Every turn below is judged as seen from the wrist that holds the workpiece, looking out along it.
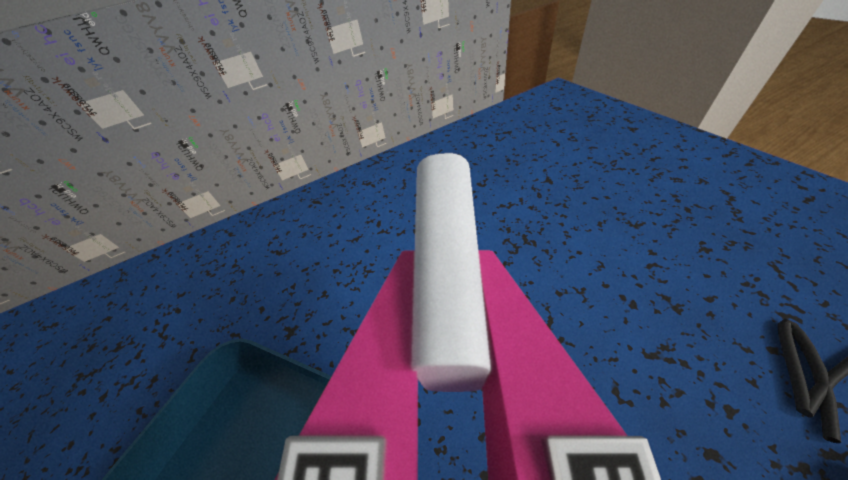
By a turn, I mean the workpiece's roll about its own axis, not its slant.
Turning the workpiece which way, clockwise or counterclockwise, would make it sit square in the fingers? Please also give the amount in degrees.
clockwise, 7°
